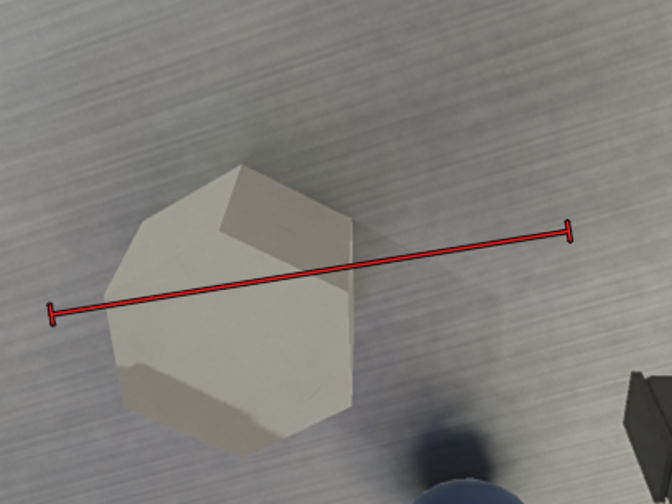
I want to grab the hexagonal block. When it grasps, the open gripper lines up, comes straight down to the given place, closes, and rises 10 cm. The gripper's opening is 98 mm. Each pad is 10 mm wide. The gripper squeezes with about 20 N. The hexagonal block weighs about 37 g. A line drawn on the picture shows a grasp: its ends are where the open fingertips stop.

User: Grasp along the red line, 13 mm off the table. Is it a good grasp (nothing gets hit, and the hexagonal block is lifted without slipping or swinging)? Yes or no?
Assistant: Yes
